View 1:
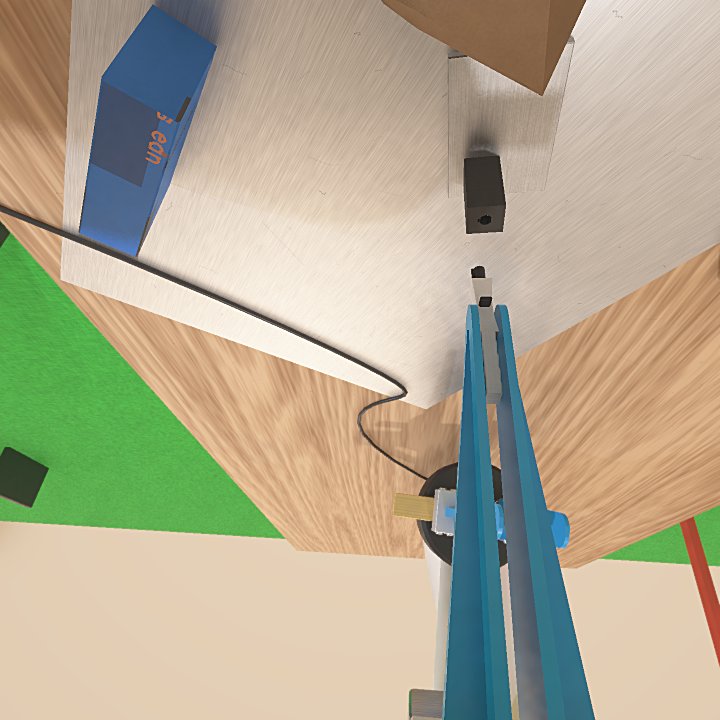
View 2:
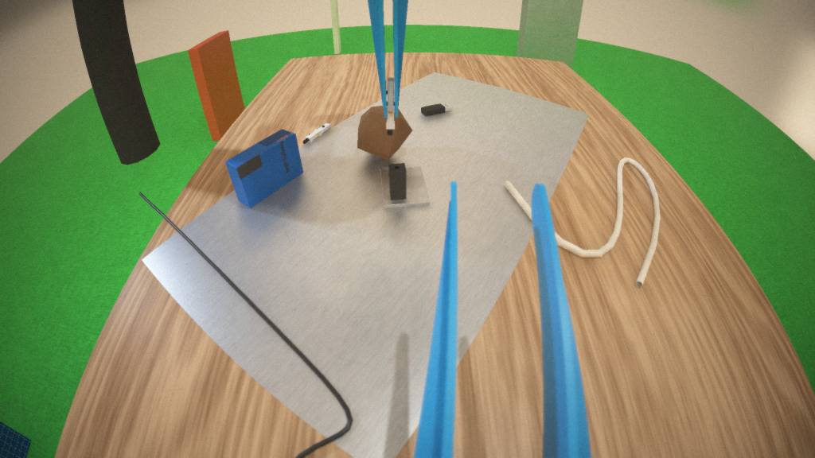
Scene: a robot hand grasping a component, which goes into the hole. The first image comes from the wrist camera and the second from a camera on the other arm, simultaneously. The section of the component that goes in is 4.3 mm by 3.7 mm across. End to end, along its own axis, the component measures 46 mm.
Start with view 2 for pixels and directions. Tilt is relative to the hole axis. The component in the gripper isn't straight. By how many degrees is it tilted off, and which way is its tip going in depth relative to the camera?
2°, tip away from the camera
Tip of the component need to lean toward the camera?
Yes
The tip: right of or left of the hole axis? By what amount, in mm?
Left, 4.5 mm
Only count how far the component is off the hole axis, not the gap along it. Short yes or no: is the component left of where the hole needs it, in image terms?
Yes
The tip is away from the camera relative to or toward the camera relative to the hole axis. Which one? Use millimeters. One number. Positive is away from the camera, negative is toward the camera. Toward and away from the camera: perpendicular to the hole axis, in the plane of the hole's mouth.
4.3
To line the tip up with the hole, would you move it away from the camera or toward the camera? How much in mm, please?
Toward, 4.3 mm
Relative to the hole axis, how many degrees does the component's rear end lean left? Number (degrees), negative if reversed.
-2
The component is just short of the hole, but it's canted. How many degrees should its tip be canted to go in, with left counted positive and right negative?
-2°
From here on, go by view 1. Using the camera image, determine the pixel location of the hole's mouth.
[485, 220]
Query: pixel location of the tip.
[478, 269]
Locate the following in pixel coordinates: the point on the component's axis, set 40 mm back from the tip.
[490, 379]
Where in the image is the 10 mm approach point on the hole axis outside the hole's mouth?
[487, 239]
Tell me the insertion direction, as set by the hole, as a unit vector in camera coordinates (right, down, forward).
[0.07, -0.85, 0.52]
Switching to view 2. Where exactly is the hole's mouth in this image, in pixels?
[397, 167]
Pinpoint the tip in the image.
[390, 134]
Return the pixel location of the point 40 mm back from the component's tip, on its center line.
[390, 86]
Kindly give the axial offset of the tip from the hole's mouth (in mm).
28.2 mm
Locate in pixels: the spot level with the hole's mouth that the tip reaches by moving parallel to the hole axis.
[391, 164]
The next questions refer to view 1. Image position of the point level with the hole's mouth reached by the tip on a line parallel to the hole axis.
[474, 210]
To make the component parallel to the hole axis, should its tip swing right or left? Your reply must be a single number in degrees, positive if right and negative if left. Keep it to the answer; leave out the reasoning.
1
